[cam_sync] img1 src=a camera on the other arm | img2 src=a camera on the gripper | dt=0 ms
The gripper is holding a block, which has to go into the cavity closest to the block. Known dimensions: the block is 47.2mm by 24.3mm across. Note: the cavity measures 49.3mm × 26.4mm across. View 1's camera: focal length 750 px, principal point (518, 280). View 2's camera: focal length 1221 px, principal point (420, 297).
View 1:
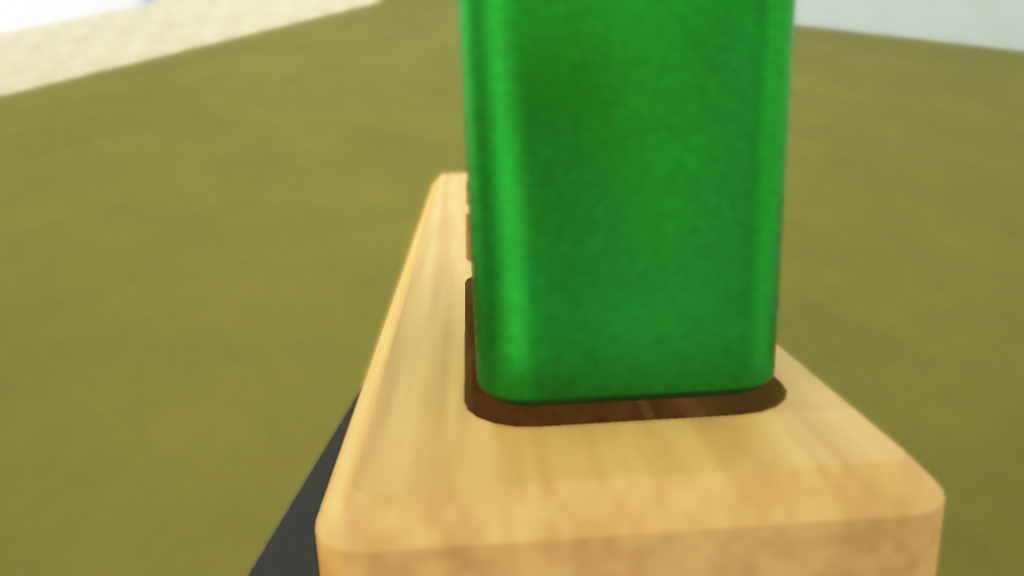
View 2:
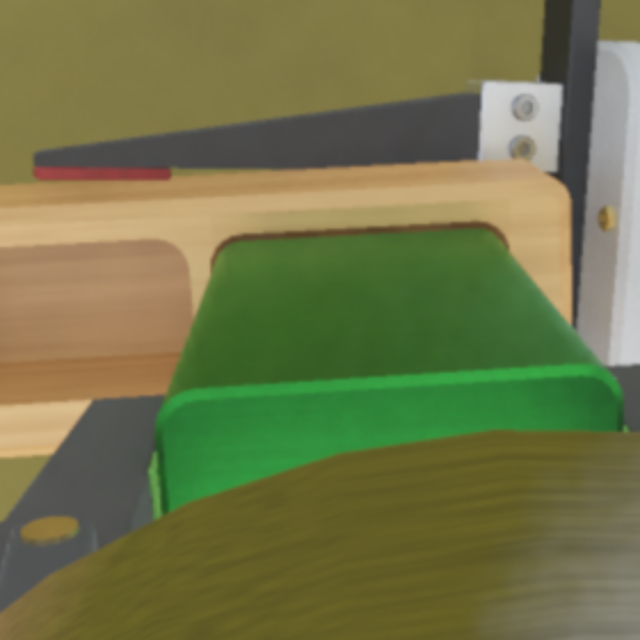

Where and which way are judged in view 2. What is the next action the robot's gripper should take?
It's lined up and straight, so guide it straight in.
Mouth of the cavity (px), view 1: (588, 321)
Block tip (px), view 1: (589, 314)
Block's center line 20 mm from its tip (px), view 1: (587, 124)
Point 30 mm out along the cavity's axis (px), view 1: (585, 26)
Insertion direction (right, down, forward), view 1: [0.03, 0.97, 0.25]
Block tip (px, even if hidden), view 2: (362, 306)
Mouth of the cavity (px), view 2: (364, 305)
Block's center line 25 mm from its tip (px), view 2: (370, 347)
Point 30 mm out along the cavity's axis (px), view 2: (373, 355)
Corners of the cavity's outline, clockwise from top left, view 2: (207, 235), (509, 219), (513, 372), (220, 391)
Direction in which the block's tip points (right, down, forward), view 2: [-0.09, -0.23, 0.97]
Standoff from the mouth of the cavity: 0.7 mm
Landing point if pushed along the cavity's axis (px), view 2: (362, 305)
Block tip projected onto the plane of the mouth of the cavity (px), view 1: (589, 320)
